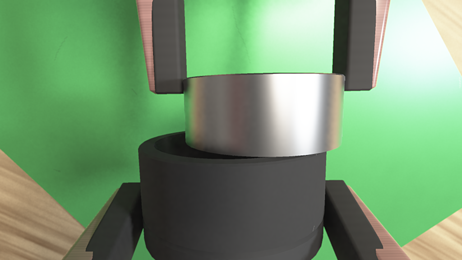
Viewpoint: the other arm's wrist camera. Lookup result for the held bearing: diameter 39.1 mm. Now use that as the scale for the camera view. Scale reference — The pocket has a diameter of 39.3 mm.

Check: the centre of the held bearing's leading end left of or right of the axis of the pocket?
Right

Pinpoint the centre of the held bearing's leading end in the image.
[260, 138]

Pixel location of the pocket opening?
[231, 139]

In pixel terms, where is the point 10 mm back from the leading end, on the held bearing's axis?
[261, 100]

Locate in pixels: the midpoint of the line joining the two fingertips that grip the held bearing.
[261, 92]

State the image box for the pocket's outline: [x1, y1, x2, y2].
[154, 129, 310, 159]

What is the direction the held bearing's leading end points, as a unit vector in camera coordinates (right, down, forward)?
[0.02, 0.99, 0.14]

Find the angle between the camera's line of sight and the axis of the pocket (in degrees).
79

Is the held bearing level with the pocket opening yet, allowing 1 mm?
Yes

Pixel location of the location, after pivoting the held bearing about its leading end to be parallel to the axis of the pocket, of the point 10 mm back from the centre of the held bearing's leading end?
[261, 100]

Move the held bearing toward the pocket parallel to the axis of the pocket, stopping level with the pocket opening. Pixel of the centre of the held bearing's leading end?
[260, 138]
